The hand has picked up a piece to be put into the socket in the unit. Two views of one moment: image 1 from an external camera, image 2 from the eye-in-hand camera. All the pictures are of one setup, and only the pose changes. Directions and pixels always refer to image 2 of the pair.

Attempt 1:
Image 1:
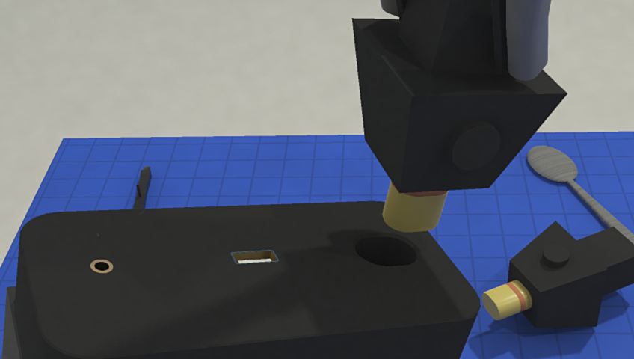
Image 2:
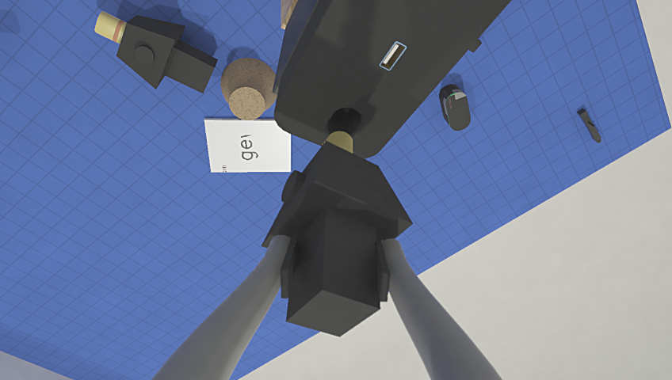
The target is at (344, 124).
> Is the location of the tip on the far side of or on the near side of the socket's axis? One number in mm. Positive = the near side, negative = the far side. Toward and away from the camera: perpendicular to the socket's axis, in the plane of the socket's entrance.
-2.2
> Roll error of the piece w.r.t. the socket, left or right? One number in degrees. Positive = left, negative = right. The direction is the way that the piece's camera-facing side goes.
-4
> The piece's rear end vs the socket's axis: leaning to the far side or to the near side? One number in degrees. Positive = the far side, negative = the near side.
-5

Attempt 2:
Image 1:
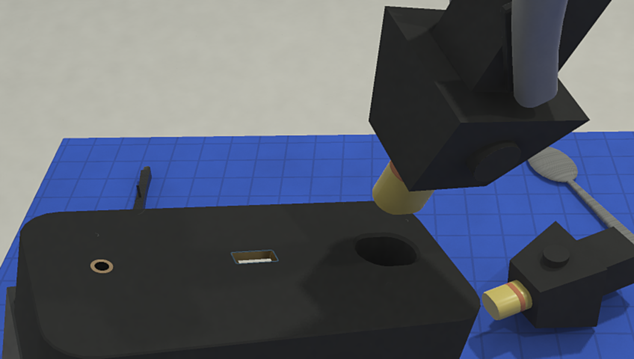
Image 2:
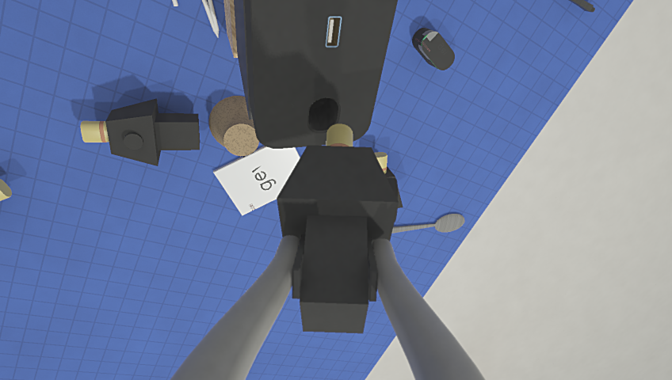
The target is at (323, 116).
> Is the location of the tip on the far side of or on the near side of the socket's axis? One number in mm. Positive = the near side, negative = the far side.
-2.4
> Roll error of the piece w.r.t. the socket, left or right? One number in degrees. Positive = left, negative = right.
6

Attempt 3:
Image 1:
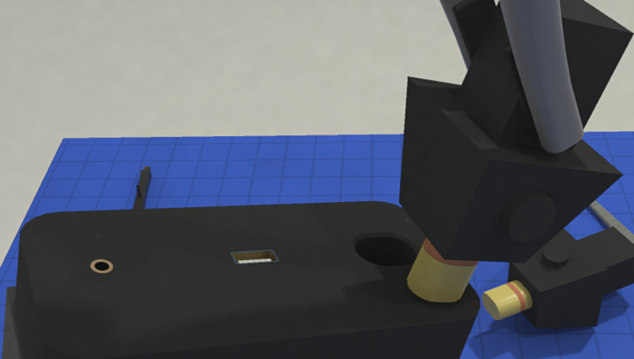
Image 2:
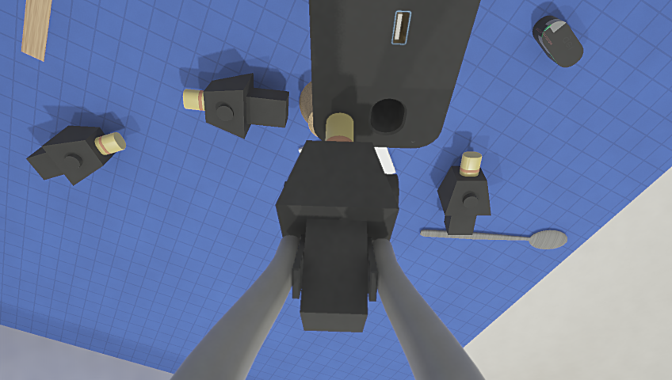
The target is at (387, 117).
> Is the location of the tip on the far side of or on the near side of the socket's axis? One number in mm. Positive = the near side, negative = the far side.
-2.9
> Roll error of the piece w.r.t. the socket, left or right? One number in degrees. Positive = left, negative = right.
0
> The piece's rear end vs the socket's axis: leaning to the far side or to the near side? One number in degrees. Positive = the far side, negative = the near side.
7

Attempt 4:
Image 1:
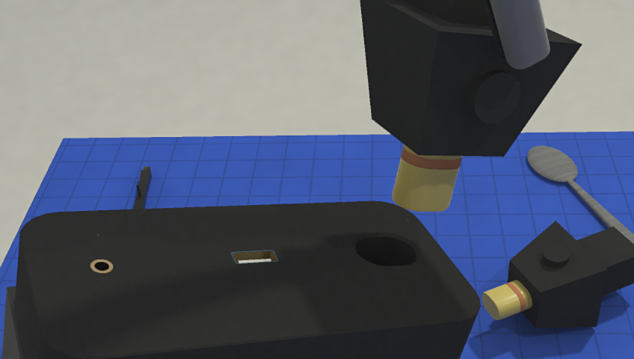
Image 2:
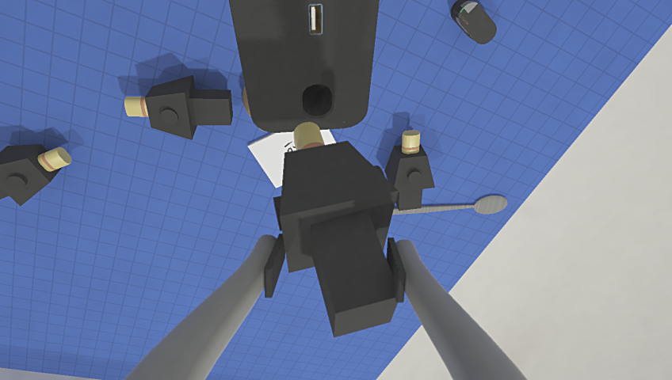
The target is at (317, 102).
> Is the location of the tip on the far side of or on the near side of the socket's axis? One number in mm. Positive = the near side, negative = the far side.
-0.5
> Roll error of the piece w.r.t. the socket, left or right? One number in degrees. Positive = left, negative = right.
0
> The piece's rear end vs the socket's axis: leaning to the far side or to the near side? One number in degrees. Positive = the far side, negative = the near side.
2
